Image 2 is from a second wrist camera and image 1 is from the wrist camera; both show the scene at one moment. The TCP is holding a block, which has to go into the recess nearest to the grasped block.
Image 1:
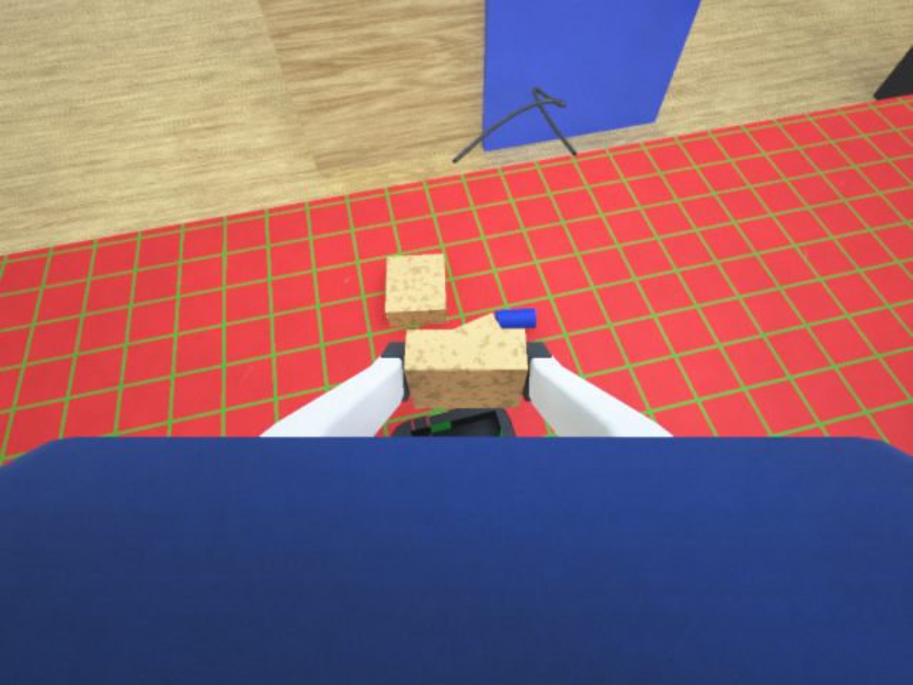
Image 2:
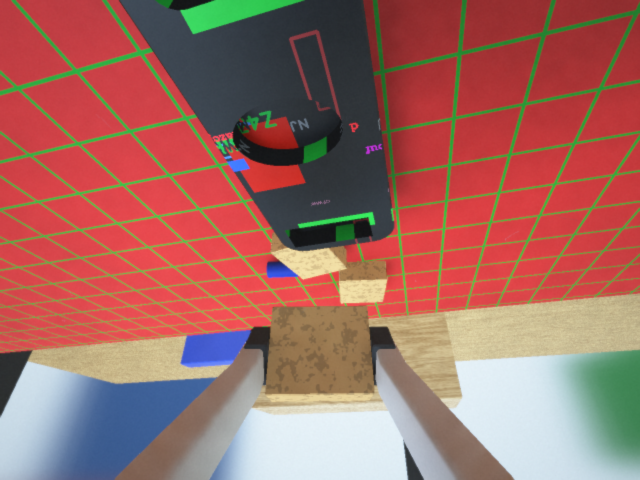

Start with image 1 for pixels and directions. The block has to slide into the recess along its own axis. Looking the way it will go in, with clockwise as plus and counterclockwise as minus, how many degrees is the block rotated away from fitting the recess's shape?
+14°
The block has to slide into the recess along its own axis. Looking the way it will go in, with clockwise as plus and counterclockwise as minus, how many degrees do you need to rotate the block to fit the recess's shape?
-14°
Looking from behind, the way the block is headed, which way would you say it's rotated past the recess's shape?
Clockwise.
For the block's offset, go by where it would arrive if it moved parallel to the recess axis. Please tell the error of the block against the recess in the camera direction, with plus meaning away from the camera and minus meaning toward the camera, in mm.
+5.7 mm
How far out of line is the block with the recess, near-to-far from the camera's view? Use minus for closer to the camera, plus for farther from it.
+5.7 mm
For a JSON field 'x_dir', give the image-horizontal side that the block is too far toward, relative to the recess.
right
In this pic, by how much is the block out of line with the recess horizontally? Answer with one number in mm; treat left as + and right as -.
-4.6 mm
